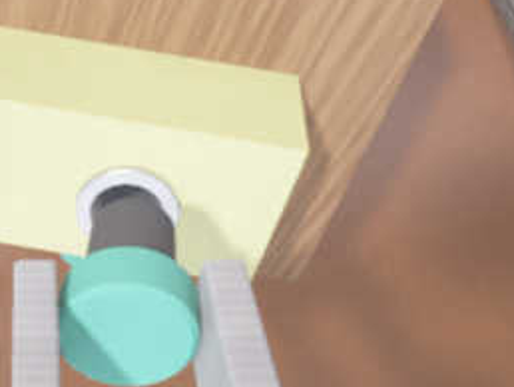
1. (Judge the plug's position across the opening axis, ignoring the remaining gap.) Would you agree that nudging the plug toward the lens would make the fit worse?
Yes
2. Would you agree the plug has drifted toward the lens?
Yes
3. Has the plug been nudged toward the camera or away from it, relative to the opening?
Toward it
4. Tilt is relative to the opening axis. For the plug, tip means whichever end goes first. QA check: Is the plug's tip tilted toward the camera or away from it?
The tip is tilted 3.5° away from the camera.
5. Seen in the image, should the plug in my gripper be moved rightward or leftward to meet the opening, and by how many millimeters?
Leftward, 1.6 mm
